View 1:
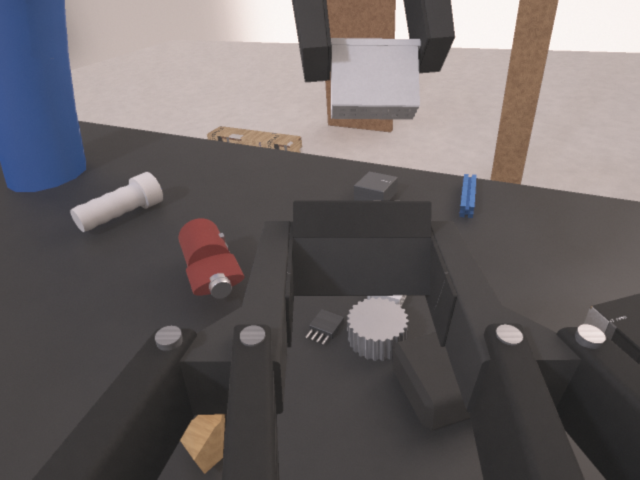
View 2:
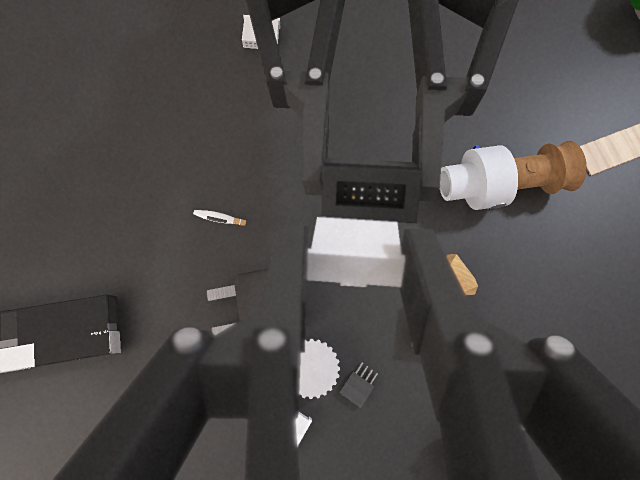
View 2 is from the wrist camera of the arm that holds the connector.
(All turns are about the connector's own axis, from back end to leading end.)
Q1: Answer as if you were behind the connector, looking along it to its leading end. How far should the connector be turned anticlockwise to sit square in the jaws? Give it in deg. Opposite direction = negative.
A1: -0.7

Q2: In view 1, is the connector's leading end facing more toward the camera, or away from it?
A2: Toward

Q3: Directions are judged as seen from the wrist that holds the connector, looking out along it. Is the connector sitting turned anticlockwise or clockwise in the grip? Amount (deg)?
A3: 0.7 degrees anticlockwise
